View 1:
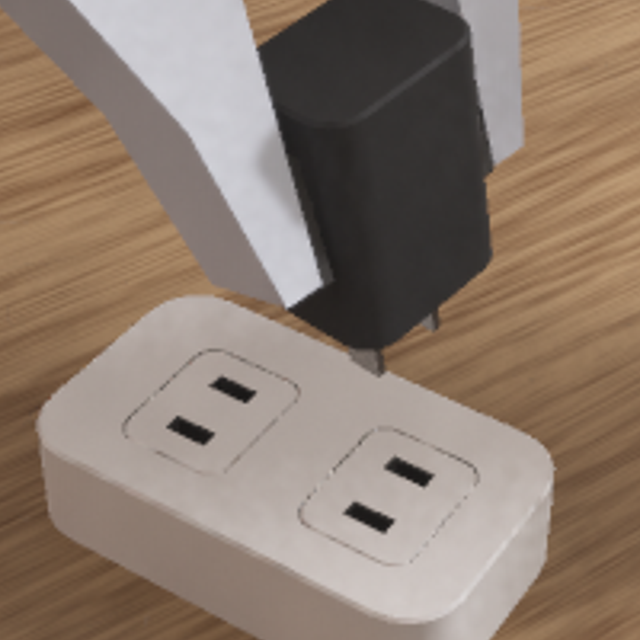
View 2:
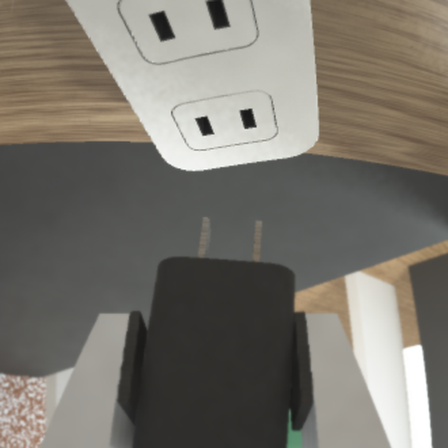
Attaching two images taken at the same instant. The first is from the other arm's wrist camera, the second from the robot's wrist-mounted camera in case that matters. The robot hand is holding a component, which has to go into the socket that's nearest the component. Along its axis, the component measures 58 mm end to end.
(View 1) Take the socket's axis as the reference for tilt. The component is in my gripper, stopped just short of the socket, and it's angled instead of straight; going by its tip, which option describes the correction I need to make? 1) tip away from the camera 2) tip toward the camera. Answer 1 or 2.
2
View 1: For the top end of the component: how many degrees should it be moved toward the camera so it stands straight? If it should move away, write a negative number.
-3°
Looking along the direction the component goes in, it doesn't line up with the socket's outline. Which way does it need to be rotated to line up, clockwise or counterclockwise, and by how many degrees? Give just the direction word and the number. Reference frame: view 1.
counterclockwise 11
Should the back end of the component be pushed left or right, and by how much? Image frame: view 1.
Right, 7°
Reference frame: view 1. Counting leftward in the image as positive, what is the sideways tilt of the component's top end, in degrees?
7°
